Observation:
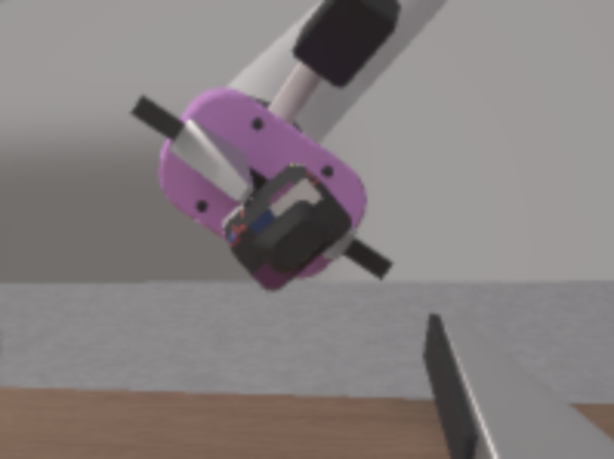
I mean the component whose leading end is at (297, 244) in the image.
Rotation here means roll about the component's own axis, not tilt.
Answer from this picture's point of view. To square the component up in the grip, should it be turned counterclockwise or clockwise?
Counterclockwise
